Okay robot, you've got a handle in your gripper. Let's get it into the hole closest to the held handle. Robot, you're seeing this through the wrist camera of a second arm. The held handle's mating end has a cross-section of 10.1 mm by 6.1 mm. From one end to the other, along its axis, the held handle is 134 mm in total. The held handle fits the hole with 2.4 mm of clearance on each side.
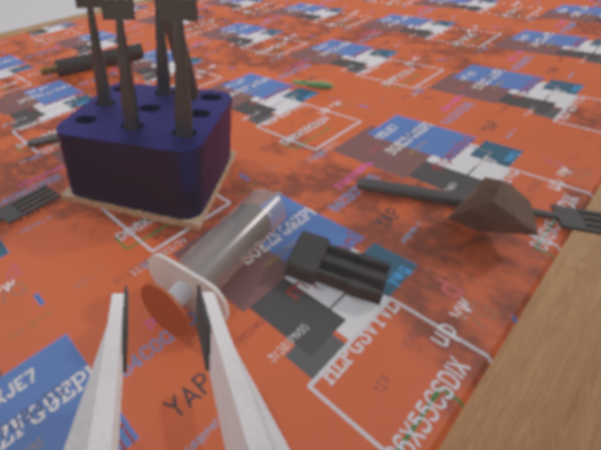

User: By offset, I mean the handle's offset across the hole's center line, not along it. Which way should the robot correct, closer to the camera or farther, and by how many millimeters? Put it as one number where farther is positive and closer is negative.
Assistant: +7.2 mm
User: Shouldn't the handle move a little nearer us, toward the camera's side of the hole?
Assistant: No
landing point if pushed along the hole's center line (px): [193, 118]
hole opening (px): [198, 113]
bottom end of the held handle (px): [192, 99]
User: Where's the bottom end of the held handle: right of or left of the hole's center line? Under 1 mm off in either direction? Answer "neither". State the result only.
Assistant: left
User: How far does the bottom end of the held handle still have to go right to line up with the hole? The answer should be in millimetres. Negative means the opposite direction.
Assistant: 3.3
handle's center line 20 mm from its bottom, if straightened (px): [191, 66]
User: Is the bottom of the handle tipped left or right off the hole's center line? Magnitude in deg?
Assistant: right, 12°
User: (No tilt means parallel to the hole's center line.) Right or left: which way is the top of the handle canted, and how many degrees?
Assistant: Left, 12 degrees
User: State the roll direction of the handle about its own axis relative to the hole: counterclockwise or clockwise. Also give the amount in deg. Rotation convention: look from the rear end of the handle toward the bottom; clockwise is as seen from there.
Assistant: Can't tell exactly from this view: somewhere between 24° clockwise and 17° counterclockwise. A closer look or another angle would help.
